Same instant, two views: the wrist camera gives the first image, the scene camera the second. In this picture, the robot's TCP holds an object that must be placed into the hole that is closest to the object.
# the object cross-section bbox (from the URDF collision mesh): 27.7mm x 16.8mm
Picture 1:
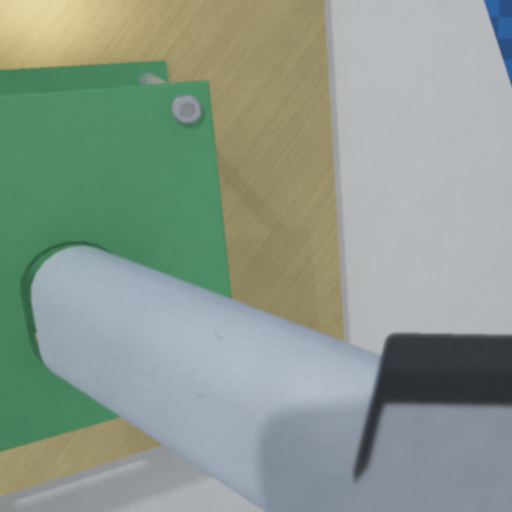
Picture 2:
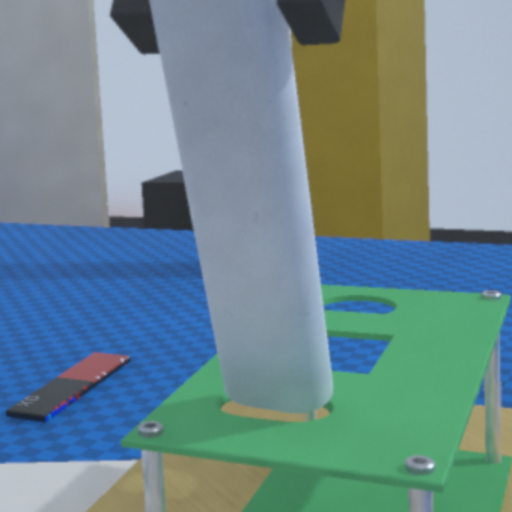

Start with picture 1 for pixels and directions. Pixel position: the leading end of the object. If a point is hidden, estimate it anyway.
[77, 310]
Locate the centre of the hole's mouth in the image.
[78, 308]
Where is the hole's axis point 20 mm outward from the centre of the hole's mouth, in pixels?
[83, 349]
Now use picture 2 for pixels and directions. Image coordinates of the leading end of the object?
[278, 389]
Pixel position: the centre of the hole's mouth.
[273, 404]
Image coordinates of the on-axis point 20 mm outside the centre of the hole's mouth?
[270, 328]
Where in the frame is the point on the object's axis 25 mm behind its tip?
[265, 311]
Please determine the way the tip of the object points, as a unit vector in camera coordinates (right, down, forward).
[0.21, 0.85, 0.48]
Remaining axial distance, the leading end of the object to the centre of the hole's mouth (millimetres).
4.2 mm
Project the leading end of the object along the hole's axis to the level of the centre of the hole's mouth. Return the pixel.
[278, 405]
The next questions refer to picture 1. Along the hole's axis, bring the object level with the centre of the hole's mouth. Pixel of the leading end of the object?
[76, 303]
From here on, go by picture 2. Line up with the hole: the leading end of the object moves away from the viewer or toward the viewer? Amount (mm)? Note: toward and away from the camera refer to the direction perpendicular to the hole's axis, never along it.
0.3 mm away
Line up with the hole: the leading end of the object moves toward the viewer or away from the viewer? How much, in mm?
0.3 mm away
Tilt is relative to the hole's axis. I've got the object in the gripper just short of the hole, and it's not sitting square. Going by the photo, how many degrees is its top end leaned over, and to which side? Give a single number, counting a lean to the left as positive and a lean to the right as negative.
5°
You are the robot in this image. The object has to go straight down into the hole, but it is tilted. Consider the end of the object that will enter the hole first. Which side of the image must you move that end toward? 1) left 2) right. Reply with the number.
1
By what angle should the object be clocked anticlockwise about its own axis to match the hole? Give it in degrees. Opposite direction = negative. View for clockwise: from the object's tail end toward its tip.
1
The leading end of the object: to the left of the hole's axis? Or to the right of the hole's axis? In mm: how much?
1.2 mm right
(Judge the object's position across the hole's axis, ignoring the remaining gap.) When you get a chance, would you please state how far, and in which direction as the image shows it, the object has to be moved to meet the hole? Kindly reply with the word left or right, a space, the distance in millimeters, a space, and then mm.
left 1.2 mm
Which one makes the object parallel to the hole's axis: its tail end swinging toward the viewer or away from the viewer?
away
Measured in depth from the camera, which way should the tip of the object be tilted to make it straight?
Toward the camera
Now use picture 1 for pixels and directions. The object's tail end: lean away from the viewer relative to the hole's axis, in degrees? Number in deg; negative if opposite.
-3
